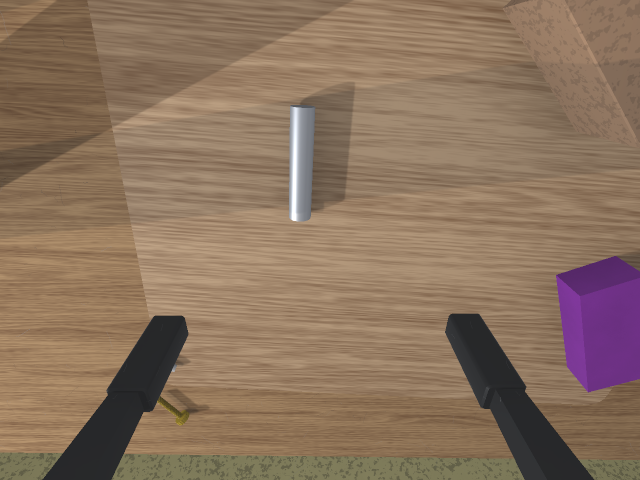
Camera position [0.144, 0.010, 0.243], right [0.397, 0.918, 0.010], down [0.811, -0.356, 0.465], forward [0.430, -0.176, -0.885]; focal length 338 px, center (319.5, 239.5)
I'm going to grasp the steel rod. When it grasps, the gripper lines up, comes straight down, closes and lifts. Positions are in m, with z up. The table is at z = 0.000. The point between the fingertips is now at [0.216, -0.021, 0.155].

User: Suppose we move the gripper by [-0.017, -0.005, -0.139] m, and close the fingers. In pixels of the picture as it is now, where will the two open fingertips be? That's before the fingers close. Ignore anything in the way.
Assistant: [235, 169] and [363, 169]

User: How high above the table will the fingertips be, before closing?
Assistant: 0.016 m

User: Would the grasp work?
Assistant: No.

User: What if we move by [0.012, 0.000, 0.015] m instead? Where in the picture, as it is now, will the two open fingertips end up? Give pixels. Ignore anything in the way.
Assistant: [192, 384] and [471, 382]

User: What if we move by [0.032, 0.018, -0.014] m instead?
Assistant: [281, 342] and [495, 341]

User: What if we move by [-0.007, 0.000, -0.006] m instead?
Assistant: [181, 298] and [435, 296]

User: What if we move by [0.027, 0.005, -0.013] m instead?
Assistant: [245, 346] and [462, 344]

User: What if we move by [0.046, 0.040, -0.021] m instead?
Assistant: [344, 339] and [546, 337]

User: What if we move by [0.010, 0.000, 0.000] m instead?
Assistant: [204, 346] and [453, 344]

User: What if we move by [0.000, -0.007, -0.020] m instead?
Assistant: [189, 295] and [411, 294]

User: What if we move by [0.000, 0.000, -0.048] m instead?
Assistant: [222, 253] and [410, 252]
